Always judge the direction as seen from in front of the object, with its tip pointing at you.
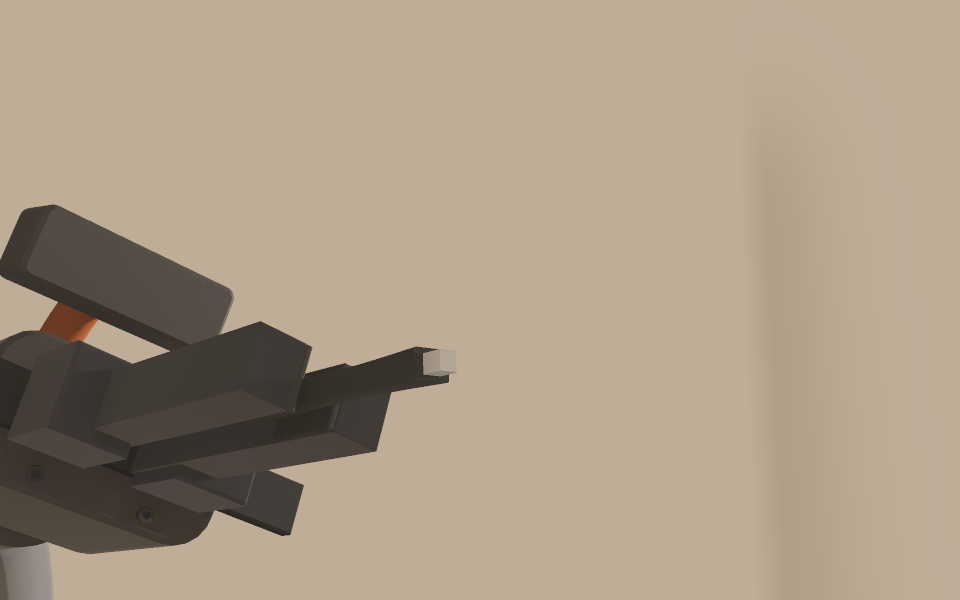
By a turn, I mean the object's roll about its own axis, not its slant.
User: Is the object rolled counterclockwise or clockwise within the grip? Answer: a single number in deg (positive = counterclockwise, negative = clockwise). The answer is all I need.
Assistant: 18
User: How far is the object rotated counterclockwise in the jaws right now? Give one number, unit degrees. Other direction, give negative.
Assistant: 18
